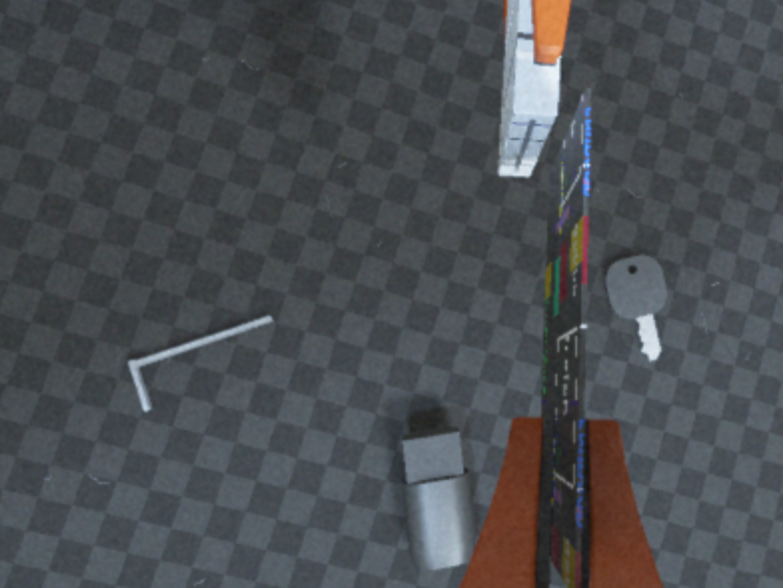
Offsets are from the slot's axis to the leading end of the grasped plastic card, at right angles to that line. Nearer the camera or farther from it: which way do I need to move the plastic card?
Farther from it.
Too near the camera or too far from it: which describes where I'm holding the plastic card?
Too near the camera.
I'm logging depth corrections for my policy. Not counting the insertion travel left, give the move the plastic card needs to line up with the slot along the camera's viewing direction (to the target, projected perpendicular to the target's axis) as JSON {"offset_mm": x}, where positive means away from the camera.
{"offset_mm": 23.4}
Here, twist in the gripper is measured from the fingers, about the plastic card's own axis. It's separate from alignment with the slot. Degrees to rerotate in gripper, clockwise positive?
-8.0°
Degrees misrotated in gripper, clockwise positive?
+8.0°
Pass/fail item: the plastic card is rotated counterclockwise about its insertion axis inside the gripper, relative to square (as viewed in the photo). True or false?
False
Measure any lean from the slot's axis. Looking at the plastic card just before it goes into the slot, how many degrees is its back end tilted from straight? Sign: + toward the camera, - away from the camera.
+5.3°
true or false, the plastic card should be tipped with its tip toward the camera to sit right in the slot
true
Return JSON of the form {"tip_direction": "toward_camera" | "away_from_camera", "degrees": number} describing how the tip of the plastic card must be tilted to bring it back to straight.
{"tip_direction": "toward_camera", "degrees": 5.3}
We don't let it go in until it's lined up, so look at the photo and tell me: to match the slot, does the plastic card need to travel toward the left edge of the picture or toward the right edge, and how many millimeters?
Toward the left edge, 10.1 mm
